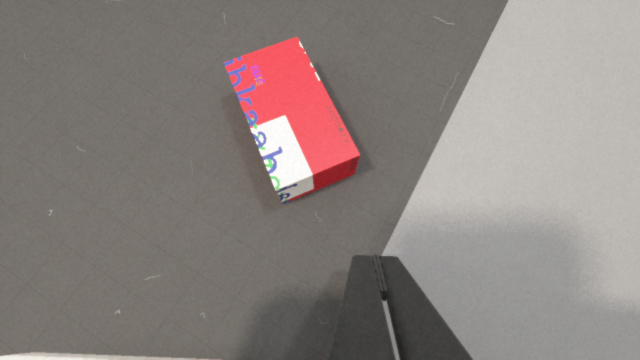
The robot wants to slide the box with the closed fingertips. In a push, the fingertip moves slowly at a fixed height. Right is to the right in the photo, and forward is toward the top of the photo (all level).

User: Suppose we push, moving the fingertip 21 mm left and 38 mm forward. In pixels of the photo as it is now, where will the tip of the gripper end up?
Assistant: (315, 158)

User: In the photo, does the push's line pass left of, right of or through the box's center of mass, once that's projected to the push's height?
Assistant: Through it

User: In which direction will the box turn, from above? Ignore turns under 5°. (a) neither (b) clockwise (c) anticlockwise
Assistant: a
